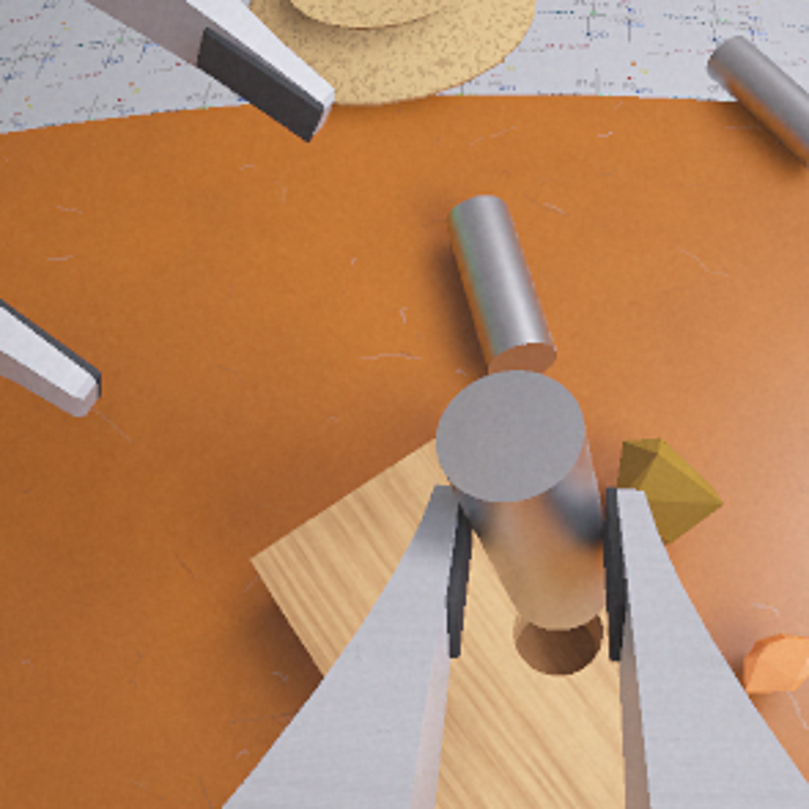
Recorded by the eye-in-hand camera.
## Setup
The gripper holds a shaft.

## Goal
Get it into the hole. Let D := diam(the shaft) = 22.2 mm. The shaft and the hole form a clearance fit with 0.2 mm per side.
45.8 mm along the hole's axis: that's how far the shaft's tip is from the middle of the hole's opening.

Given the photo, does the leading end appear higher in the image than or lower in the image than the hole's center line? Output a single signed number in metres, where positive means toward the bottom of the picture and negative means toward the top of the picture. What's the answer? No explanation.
0.000
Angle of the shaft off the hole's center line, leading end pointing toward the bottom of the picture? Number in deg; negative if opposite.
+4
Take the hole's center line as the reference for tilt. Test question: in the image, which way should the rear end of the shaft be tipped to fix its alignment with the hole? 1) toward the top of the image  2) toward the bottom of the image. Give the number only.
2
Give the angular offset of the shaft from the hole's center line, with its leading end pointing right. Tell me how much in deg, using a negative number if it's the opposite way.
+9
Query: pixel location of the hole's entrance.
[558, 631]
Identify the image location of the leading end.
[560, 578]
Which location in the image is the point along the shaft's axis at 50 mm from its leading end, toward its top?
[520, 465]
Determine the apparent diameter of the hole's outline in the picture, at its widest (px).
90 px
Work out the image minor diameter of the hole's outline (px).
87 px
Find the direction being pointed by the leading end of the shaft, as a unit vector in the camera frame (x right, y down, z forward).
[0.14, 0.43, 0.89]
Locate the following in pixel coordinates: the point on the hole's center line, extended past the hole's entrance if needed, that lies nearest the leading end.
[564, 578]
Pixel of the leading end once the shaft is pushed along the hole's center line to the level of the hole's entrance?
[554, 631]
